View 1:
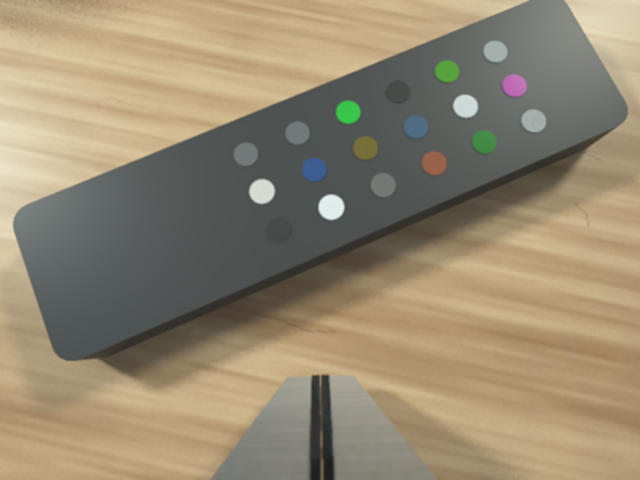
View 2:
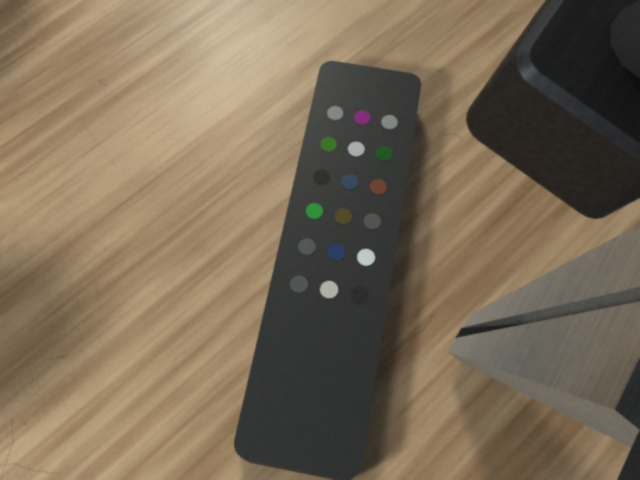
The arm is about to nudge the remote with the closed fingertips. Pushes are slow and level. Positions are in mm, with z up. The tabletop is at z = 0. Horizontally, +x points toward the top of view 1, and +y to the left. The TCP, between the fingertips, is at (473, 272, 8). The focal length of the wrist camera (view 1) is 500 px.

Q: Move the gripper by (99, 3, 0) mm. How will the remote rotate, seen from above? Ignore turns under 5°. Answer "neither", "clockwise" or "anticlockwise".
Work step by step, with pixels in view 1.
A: The push goes from (320, 384) to (311, 61).
In view 1, it goes mostly up.
The center of mass is at (326, 174).
The push's line passes left of the center of mass.
Pushing up, left of the center of mass, turns it clockwise.
Answer: clockwise
